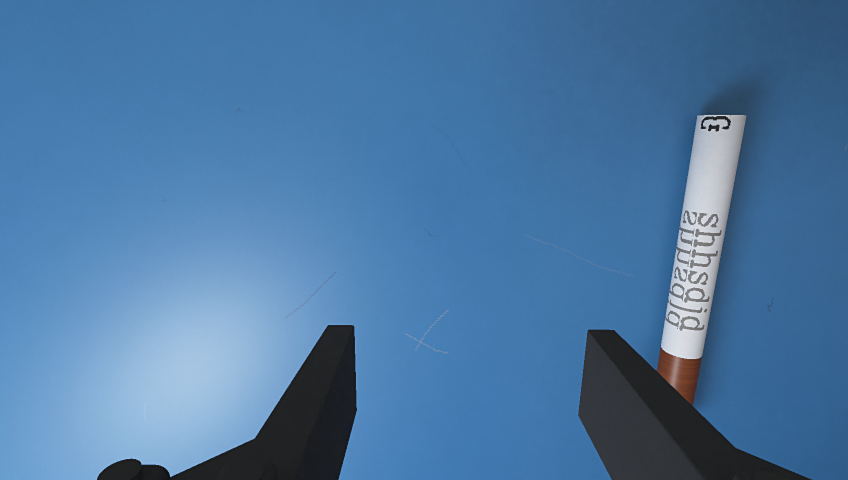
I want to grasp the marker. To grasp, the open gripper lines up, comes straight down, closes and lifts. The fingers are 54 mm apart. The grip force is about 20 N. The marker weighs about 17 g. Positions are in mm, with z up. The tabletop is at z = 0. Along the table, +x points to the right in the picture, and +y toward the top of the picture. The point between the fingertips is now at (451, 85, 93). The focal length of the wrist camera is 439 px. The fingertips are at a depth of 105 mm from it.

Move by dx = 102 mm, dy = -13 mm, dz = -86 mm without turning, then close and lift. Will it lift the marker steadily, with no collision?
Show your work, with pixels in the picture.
Open fingertips: (624, 294) and (750, 296)
Their height above the table: 7 mm
Way in: clear.
The fingers overlap it by 9 mm from their tips.
Width at the pads: 15 mm
Once gripped, the pads press on it head-on.
Weight: about 17 g
Center of mass: (692, 286), 5 mm horizontally from the middle of where it's gripped
The pads can hold that.
Answer: Yes

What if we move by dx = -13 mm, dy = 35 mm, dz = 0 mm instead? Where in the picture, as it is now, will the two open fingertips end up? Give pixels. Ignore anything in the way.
(292, 226) and (538, 229)

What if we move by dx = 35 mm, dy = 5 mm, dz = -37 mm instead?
(483, 295) and (654, 298)
